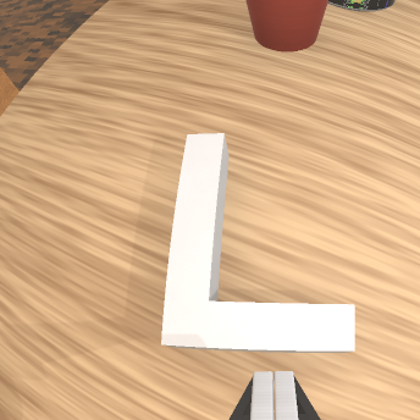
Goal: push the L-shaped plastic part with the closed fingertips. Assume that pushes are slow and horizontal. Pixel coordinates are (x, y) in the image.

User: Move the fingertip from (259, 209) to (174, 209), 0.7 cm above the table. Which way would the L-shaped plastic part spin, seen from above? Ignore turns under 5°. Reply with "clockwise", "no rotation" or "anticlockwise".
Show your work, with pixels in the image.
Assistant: In the image, it goes mostly left.
The center of mass is at (226, 268).
The push's line passes above the center of mass.
Pushing left, above the center of mass, turns it counterclockwise.
Answer: anticlockwise
